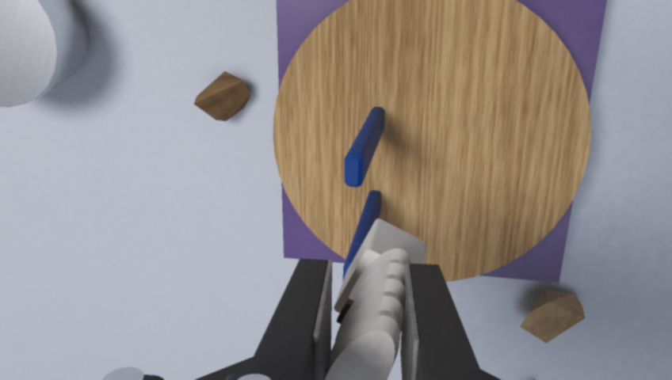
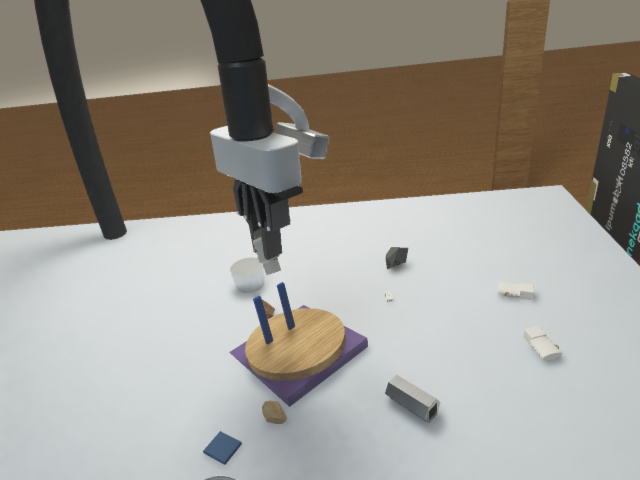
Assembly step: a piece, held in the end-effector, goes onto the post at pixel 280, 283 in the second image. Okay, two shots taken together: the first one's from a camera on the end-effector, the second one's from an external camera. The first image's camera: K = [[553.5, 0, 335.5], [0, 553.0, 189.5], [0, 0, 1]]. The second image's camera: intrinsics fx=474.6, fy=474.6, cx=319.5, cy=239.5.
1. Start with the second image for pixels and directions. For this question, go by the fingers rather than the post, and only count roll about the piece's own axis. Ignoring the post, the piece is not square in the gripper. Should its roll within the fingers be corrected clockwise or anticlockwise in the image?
Anticlockwise

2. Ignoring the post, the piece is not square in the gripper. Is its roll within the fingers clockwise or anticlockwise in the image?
Clockwise

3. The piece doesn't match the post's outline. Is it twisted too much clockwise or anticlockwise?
clockwise

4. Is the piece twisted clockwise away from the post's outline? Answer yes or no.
Yes

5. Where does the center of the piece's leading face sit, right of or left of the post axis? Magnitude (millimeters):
4 mm left

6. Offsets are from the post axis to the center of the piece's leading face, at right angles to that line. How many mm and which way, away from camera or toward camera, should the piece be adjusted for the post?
16 mm away from the camera.
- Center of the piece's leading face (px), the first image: (385, 258)
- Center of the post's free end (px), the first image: (353, 172)
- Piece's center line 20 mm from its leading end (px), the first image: (373, 308)
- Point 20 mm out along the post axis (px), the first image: (340, 198)
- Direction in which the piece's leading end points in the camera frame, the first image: [0.20, -0.37, 0.91]
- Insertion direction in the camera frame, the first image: [0.18, -0.35, 0.92]
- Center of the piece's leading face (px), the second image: (273, 270)
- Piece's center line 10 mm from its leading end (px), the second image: (270, 262)
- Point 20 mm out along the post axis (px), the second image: (276, 268)
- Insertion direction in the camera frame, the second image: [0.18, 0.88, 0.43]
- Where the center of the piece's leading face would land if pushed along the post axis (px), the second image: (278, 291)
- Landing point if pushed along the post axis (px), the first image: (394, 213)
